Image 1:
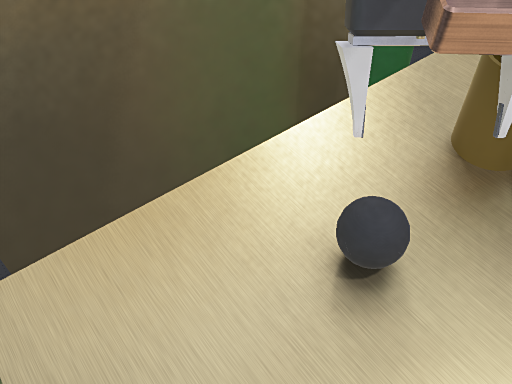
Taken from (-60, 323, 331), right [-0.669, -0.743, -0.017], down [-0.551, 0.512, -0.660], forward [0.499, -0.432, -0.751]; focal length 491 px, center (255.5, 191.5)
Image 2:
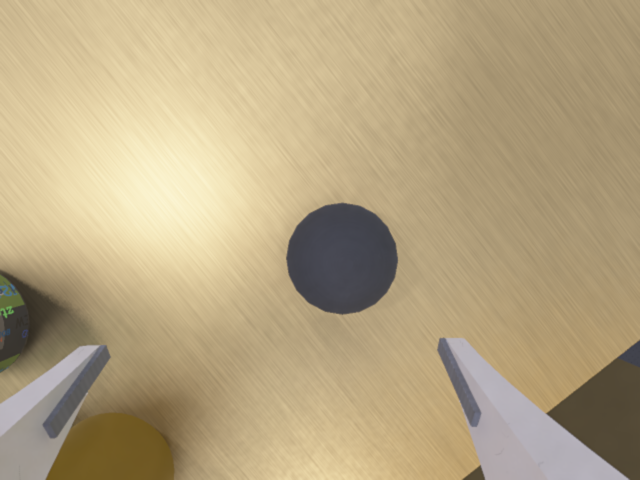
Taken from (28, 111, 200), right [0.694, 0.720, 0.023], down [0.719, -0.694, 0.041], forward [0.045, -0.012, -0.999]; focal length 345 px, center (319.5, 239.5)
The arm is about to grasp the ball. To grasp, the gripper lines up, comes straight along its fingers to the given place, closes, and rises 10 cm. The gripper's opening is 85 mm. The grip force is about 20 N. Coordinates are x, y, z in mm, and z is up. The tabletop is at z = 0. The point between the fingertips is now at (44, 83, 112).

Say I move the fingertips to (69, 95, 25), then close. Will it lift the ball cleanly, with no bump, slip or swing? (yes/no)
no

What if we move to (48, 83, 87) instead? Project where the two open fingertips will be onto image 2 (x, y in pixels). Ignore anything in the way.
(161, 331) and (418, 325)

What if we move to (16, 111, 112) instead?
(107, 192) and (442, 188)
